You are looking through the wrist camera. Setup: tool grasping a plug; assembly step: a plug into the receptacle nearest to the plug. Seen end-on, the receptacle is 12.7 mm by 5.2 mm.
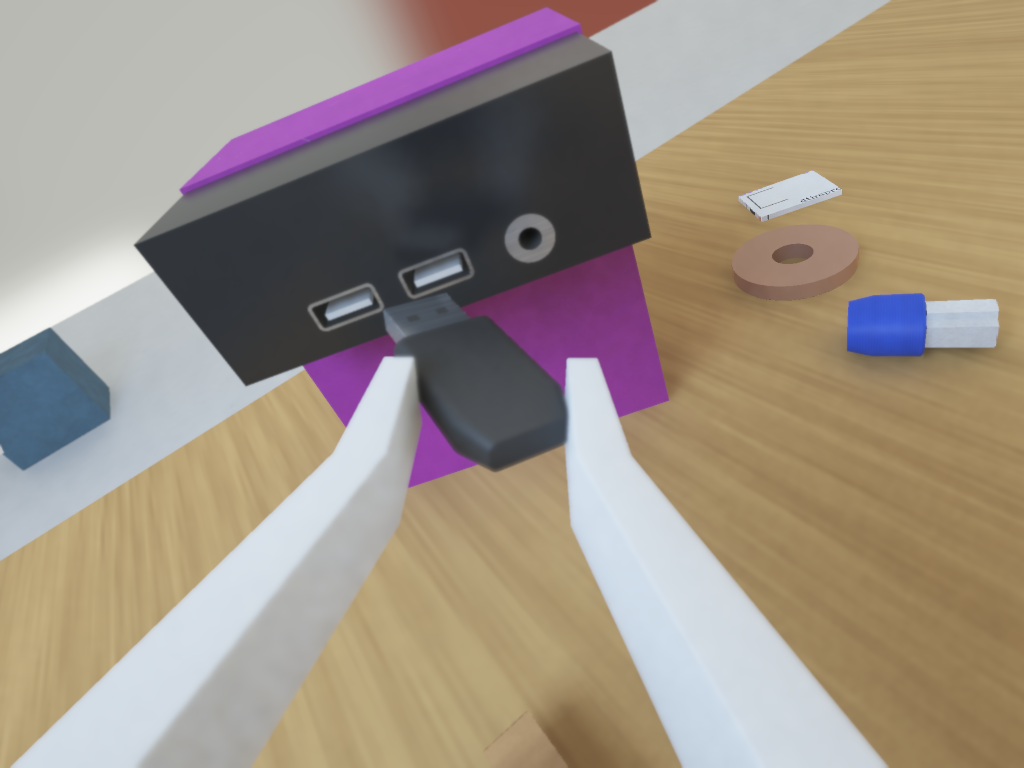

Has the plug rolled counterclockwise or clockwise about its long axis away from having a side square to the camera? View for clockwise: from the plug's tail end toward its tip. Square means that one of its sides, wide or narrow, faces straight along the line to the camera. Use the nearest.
Clockwise

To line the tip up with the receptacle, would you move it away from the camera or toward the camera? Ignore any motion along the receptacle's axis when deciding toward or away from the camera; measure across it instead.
Toward

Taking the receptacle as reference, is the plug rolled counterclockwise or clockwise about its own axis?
Clockwise

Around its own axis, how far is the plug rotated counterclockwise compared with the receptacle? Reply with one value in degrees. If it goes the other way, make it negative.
-19

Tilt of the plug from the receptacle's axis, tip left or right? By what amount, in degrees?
Left, 23°

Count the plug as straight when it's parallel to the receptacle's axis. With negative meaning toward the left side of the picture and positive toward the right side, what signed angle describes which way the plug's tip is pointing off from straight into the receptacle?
-23°

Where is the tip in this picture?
(416, 311)

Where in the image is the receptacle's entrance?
(436, 273)

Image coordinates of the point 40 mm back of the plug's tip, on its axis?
(531, 443)

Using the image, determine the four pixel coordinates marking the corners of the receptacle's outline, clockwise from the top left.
(400, 273), (461, 250), (471, 273), (412, 296)

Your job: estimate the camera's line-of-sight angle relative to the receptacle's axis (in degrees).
25°

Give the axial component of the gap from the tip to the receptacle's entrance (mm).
11.7 mm

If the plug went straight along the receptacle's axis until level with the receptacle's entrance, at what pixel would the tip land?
(417, 282)

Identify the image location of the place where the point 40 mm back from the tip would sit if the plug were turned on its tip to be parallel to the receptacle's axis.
(410, 466)

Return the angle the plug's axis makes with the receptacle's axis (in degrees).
23°
